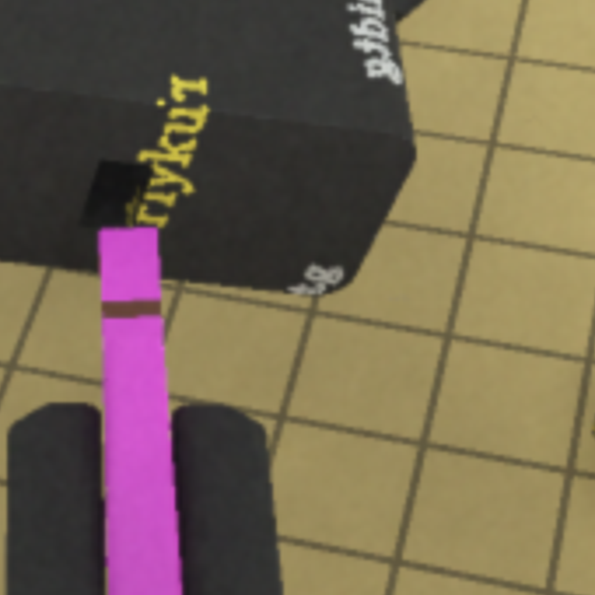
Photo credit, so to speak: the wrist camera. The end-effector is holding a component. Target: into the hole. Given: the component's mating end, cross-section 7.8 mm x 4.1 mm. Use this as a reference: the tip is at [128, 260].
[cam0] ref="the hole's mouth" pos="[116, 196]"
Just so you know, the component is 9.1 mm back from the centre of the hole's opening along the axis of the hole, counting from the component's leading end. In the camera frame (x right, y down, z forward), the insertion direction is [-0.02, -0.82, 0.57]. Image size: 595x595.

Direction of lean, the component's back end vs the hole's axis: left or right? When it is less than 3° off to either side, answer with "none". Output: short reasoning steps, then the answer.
Tip at [128, 260]
20 mm back along its center line: [138, 491]
If it were straight, that would be at [139, 492]
The difference has a component of 0.3 px left
At about 14.76 px/mm, that's 0.3 / 14.76 = 0.0 mm
Its back end leans asin(0.0 / 20) = 0° that way
Answer: none

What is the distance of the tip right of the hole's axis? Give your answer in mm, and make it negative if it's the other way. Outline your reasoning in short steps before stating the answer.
Tip at [128, 260], hole at [116, 196]
Gap along the axis ≈ 9.1 mm
Pushed straight in, it lands at [123, 166]
Its miss has a component of 8.5 px right
Scale that way ≈ 13.01 px/mm
Offset = 8.5 / 13.01 = 0.7 mm
Answer: 0.7

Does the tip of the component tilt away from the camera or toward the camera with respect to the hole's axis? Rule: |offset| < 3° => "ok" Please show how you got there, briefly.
If it were straight, the component would be seen about 52° from end-on
It's seen about 52° from end-on
Its back end leans 52 - 52 = 0°
Answer: ok

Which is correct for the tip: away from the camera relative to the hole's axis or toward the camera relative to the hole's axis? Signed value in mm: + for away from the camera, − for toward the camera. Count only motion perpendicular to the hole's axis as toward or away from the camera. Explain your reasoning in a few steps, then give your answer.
Tip at [128, 260], hole at [116, 196]
Gap along the axis ≈ 9.1 mm
Pushed straight in, it lands at [123, 166]
Its miss has a component of 29.9 px toward the camera
Scale that way ≈ 8.5 px/mm
Offset = 29.9 / 8.5 = 3.5 mm
Answer: -3.5

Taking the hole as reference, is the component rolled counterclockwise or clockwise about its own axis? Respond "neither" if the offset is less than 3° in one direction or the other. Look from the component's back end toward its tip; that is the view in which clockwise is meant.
counterclockwise

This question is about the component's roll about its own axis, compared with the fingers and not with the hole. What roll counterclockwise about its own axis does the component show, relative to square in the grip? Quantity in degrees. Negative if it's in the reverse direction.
3
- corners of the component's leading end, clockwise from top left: [99, 227], [156, 226], [155, 291], [100, 293]
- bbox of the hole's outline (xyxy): [77, 159, 156, 232]
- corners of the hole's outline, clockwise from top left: [99, 159], [156, 166], [132, 232], [77, 226]
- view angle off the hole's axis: 50°
